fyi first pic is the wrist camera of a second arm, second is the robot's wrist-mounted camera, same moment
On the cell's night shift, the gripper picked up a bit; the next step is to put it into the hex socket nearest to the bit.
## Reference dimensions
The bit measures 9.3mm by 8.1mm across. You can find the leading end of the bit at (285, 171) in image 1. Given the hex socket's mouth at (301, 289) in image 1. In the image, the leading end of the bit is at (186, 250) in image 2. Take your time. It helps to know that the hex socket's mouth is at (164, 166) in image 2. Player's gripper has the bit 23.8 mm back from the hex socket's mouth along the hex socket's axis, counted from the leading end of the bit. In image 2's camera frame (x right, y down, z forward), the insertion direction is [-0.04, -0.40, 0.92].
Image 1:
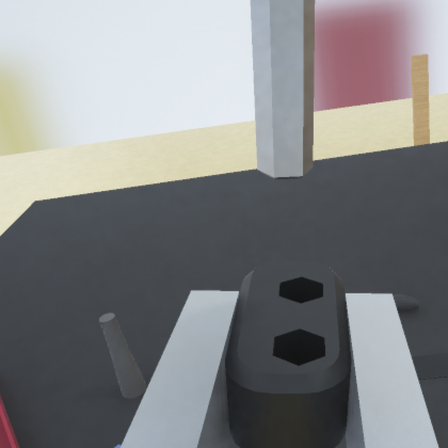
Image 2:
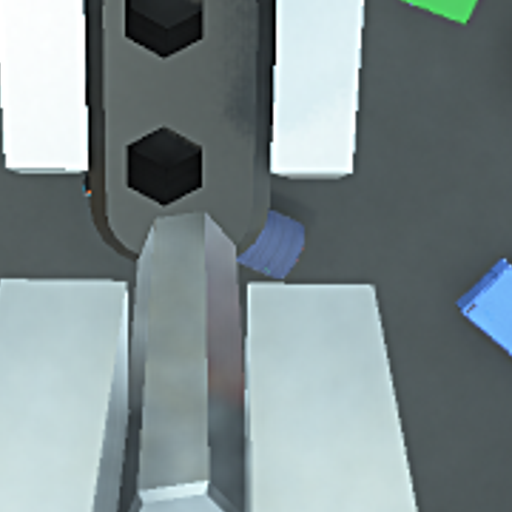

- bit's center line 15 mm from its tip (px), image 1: (284, 78)
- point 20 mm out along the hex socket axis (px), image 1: (302, 190)
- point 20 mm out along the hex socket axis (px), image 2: (157, 244)
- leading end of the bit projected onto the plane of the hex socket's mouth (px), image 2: (190, 157)
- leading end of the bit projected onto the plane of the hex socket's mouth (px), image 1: (285, 292)
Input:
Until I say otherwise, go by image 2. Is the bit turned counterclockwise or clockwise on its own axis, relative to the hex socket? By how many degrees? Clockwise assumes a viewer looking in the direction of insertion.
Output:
clockwise, 20°
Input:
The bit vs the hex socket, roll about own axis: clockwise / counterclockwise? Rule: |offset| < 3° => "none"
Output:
clockwise
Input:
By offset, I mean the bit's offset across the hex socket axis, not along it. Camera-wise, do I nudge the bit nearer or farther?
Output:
farther
